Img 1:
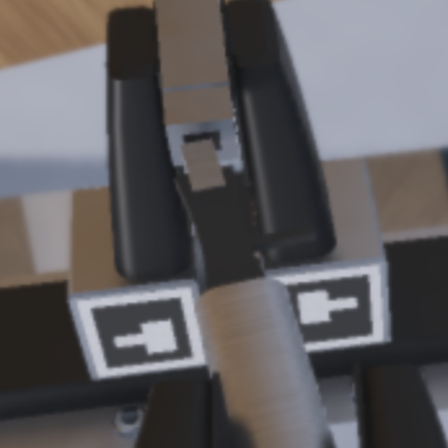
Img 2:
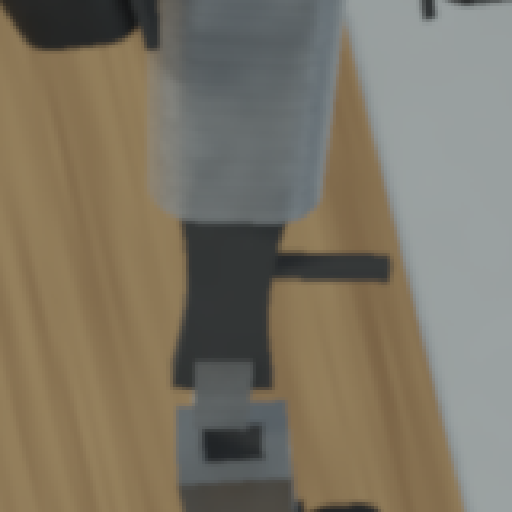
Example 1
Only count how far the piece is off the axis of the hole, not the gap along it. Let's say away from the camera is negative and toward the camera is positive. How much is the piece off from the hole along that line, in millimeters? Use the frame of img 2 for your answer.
-1 mm
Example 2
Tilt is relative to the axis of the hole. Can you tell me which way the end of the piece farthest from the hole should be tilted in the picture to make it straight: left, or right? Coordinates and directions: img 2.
Left
